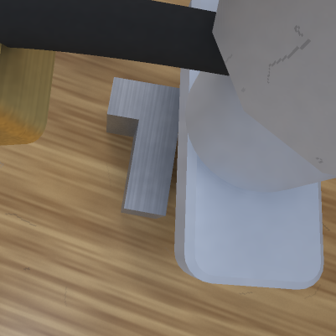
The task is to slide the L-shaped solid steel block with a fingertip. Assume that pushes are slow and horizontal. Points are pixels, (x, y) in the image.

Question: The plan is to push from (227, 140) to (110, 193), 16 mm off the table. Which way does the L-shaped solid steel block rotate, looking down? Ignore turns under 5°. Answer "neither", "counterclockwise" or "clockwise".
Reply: clockwise
